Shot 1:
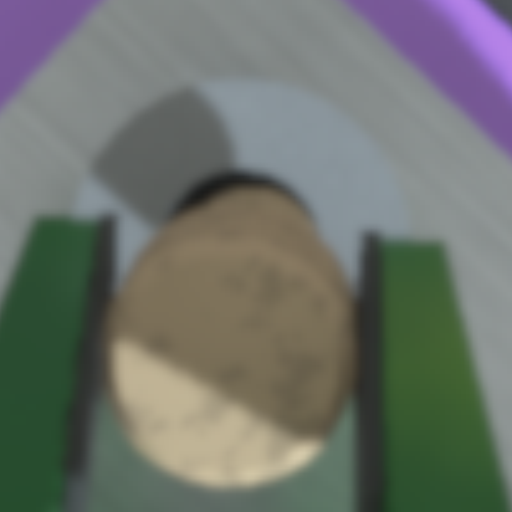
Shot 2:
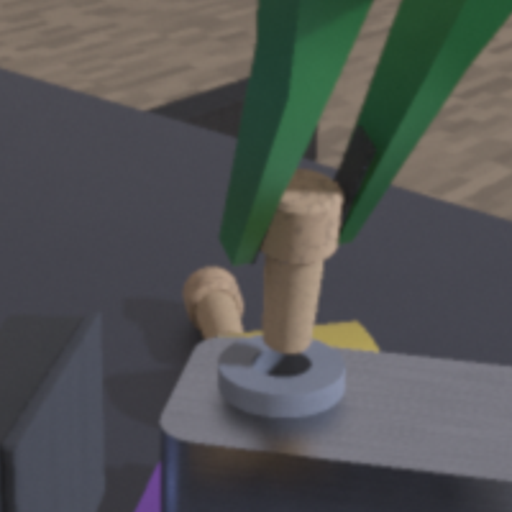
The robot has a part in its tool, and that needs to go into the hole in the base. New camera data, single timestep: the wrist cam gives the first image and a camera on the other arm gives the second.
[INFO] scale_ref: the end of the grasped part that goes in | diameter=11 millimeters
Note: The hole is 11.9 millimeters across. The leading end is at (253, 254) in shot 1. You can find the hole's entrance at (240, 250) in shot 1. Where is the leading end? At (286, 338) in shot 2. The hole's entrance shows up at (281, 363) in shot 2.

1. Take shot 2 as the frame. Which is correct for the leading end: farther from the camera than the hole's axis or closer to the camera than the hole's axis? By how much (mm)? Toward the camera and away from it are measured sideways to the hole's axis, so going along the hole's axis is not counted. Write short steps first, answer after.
Leading end at (286, 338), hole at (281, 363)
Gap along the axis ≈ 5.2 mm
Pushed straight in, it lands at (285, 362)
Its miss has a component of 1.1 px farther from the camera
Scale that way ≈ 2.4 px/mm
Offset = 1.1 / 2.4 = 0.5 mm
Answer: 0.5 mm farther

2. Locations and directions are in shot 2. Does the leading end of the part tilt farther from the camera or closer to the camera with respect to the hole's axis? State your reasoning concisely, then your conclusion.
Leading end at (286, 338)
30 mm back along its center line: (298, 208)
If it were straight, that would be at (292, 196)
The difference has a component of 9.7 px closer to the camera
At about 1.99 px/mm, that's 9.7 / 1.99 = 4.9 mm
Its back end leans asin(4.9 / 30) = 9° that way, so its leading end points farther from the camera
Answer: Farther
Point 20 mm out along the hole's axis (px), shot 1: (242, 260)
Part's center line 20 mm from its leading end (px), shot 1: (239, 313)
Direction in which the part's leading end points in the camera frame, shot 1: [0.05, -0.24, 0.97]
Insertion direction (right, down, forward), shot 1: [-0.01, -0.09, 1.00]
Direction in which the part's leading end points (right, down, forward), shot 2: [-0.08, 0.84, 0.53]
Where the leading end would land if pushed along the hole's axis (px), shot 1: (252, 251)

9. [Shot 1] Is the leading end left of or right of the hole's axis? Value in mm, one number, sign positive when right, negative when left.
0.9

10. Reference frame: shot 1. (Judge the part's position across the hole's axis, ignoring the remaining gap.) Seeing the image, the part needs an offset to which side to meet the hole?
The left
